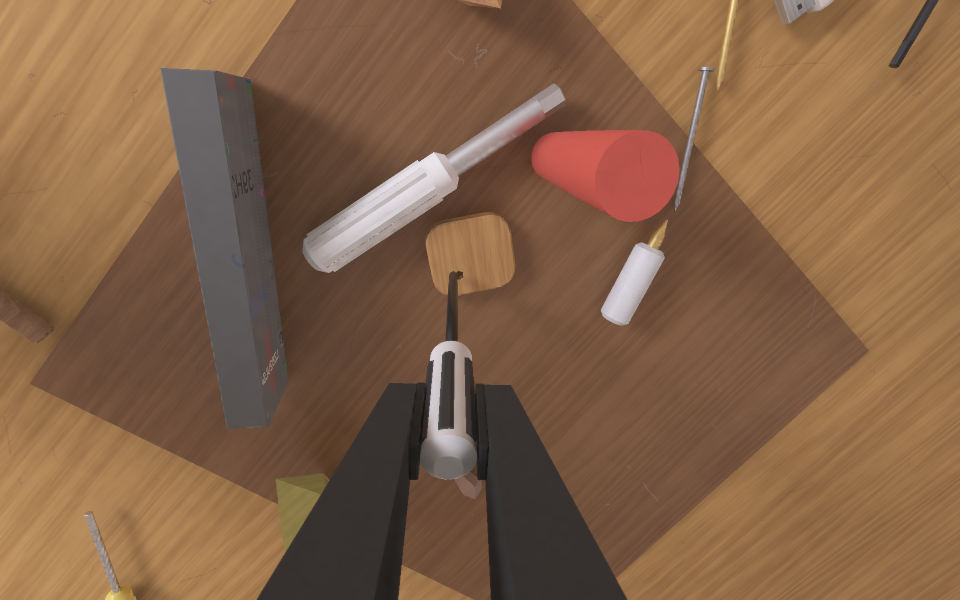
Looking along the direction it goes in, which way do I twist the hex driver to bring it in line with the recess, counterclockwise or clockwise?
Twist it 11.3° counterclockwise.
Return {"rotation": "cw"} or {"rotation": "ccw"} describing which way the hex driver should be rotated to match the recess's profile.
{"rotation": "ccw"}
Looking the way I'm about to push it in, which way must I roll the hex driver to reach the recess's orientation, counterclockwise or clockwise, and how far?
Counterclockwise, 11.3°.
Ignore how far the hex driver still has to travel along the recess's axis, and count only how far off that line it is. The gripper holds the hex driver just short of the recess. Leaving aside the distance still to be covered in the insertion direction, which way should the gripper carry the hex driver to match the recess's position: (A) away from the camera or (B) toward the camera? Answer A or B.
A
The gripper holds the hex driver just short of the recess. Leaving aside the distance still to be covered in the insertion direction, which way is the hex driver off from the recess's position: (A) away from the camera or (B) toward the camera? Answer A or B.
B
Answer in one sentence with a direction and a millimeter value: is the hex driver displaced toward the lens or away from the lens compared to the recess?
It is displaced 2.6 mm toward the lens.
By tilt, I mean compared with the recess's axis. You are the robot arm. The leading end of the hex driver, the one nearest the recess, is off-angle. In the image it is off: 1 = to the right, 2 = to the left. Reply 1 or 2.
1
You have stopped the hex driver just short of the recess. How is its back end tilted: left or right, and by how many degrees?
Left, 6.8°
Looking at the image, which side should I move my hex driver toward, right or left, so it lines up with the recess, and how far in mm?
Right, 2.4 mm
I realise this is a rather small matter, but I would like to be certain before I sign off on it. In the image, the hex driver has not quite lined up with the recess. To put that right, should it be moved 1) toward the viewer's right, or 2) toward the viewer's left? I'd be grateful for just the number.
1
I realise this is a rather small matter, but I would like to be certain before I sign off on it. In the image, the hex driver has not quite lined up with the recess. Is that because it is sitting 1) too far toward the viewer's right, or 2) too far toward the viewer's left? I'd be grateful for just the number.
2
